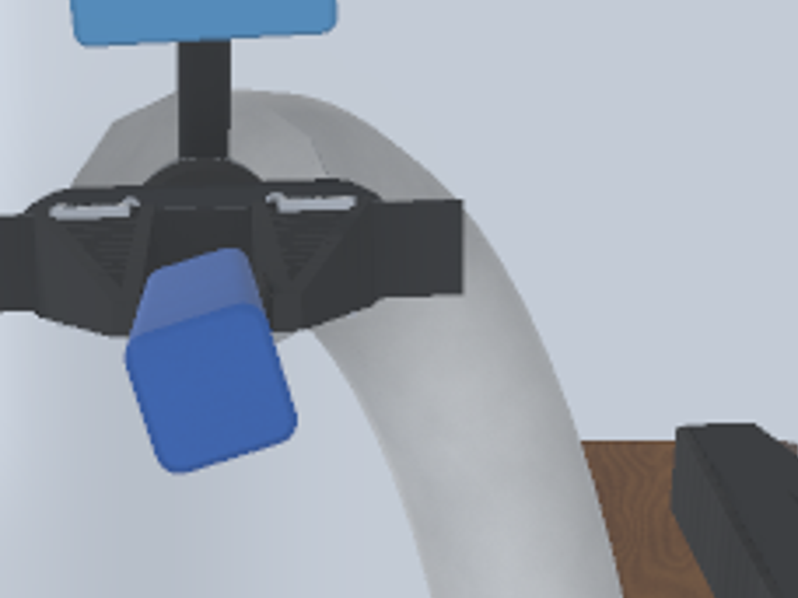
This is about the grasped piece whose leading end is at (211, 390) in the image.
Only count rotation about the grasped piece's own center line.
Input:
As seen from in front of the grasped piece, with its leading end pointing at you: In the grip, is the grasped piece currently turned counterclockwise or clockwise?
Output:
Counterclockwise

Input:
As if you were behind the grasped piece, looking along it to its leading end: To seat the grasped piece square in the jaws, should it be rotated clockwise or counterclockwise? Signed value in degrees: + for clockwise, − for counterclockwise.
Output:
-15.5

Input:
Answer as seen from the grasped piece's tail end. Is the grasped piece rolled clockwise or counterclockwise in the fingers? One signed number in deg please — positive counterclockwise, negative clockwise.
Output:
-15.5
